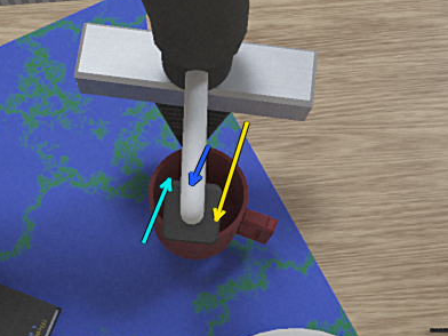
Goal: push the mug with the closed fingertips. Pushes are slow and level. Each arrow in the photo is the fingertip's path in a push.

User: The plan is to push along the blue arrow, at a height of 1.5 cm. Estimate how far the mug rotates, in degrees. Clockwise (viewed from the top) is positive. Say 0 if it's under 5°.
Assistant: -11
